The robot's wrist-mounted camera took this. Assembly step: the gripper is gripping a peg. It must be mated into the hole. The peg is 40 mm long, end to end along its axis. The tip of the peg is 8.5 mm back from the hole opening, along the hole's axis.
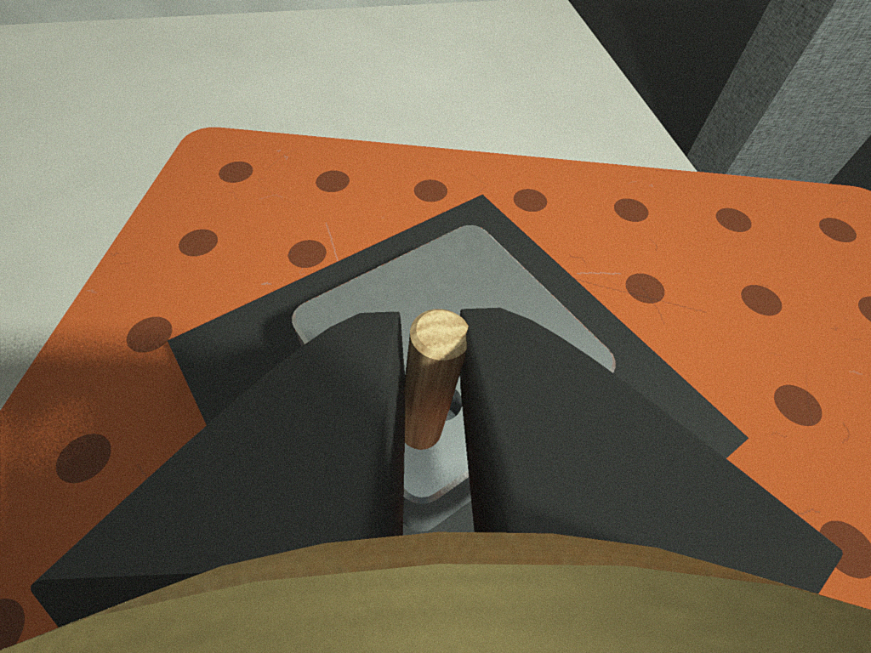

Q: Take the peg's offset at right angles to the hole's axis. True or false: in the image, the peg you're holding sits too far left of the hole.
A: True
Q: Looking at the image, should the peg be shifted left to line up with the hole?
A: No
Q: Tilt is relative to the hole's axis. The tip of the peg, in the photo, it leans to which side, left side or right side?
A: left
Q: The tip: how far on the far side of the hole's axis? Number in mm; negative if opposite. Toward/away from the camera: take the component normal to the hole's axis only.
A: -11.2
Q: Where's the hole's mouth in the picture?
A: [441, 401]
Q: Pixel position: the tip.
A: [420, 430]
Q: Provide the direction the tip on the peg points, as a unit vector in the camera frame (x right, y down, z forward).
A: [-0.11, 0.56, 0.82]
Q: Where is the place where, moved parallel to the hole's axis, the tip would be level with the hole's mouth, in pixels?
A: [420, 444]
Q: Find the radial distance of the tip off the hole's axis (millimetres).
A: 12.1
